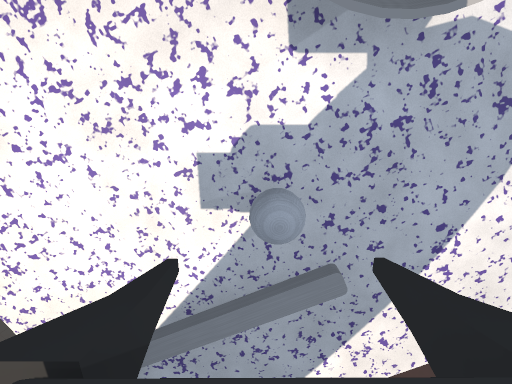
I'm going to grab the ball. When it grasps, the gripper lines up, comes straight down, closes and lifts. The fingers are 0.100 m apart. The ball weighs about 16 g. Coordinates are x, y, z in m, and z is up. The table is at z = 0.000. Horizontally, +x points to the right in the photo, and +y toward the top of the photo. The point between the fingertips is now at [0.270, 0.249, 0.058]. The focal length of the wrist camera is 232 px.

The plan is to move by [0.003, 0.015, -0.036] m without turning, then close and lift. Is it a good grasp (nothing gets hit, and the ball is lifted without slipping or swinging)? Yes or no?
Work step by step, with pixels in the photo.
Open fingertips: [198, 212] and [353, 212]
Their height above the table: 0.022 m
Way in: clear.
The fingers overlap it by 0.015 m from their tips.
Width at the pads: 0.035 m
Once gripped, the pads press on it about 10° from head-on.
Weight: about 16 g
Center of mass: [277, 215], 0.004 m horizontally from the middle of where it's gripped
The pads can hold that.
Answer: Yes

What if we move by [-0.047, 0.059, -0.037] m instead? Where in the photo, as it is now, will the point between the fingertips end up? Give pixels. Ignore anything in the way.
[194, 142]

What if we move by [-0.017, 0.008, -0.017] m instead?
[243, 235]
